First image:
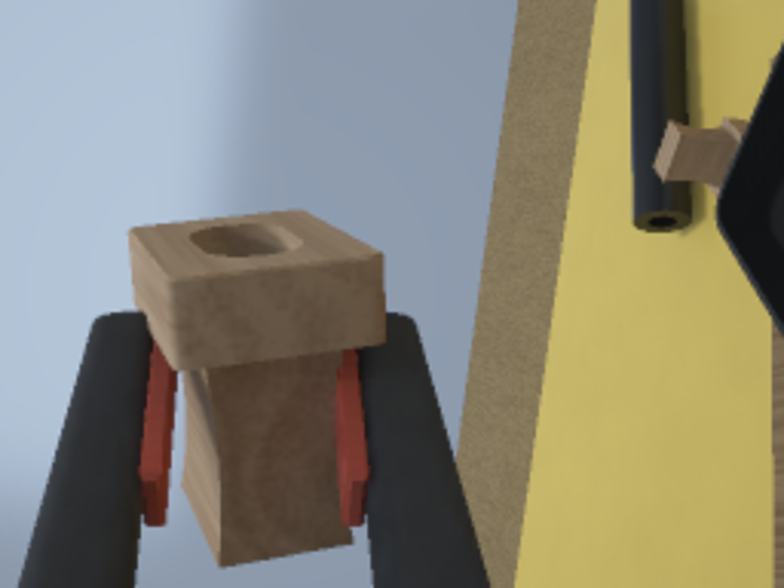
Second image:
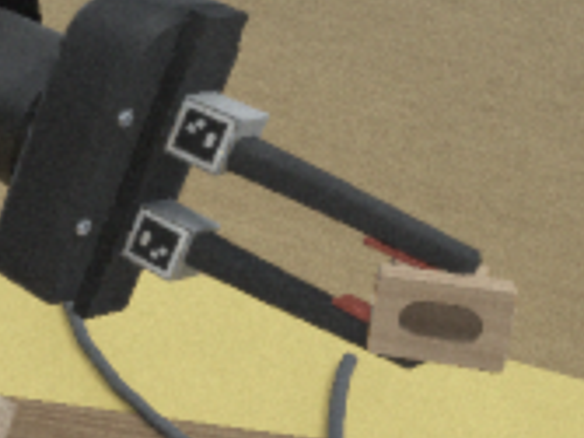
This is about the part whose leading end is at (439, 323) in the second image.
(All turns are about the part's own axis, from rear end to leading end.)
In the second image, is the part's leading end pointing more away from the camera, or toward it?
toward

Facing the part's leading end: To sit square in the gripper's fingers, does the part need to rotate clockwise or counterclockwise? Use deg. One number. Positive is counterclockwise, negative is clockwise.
-14

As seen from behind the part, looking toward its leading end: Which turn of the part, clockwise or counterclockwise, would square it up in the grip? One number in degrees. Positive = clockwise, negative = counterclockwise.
-14

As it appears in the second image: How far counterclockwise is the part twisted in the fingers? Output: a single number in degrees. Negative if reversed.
14

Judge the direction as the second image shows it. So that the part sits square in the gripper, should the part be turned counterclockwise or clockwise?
clockwise
